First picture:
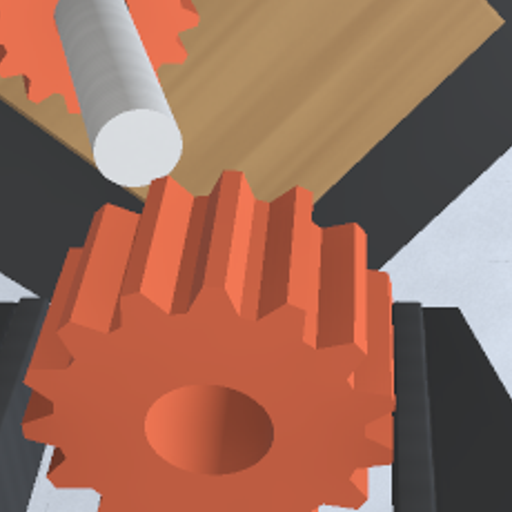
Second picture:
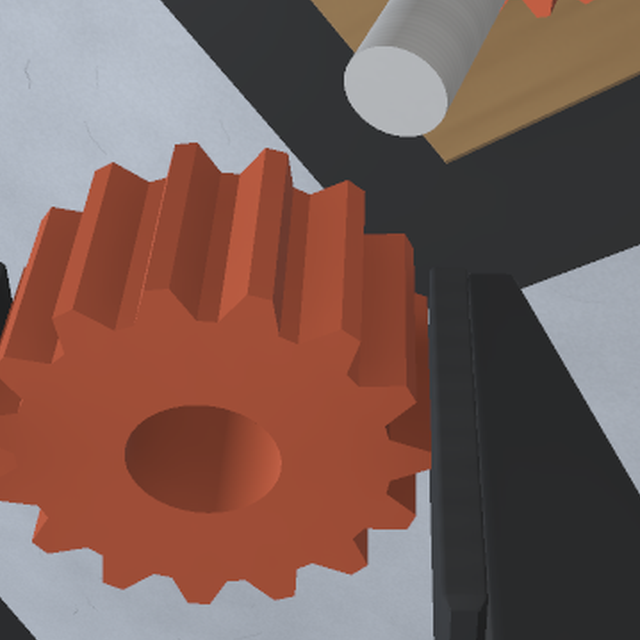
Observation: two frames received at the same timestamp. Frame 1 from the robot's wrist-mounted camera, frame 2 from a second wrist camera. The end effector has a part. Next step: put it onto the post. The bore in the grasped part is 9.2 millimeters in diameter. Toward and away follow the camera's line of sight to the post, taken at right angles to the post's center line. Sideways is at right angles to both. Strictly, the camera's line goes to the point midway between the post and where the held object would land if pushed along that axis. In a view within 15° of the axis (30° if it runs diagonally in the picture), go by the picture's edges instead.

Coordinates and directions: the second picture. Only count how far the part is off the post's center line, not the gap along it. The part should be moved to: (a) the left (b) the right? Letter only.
b

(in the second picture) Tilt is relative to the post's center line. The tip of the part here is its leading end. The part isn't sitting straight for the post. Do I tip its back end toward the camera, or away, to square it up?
Away

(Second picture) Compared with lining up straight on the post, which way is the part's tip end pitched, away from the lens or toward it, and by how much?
Away from the lens, 11°

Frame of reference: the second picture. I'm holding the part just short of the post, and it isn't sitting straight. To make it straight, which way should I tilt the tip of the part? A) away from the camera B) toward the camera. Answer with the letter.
B

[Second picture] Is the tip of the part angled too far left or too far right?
Too far left

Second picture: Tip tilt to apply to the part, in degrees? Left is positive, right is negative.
-16°

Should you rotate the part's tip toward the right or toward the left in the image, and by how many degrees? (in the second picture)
Toward the right, 16°
